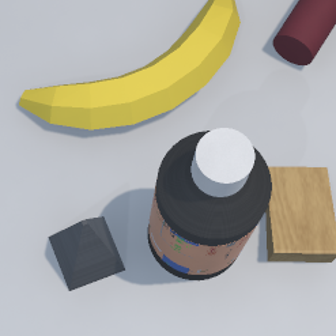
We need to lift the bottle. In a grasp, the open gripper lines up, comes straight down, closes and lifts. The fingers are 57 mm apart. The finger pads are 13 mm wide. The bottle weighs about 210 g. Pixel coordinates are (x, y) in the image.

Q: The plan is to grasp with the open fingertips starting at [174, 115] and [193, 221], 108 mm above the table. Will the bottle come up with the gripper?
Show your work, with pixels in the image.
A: Way in: clear.
The fingers overlap it by 26 mm from their tips.
They meet a corner or a slope.
That's too steep for friction to hold.
Answer: No.
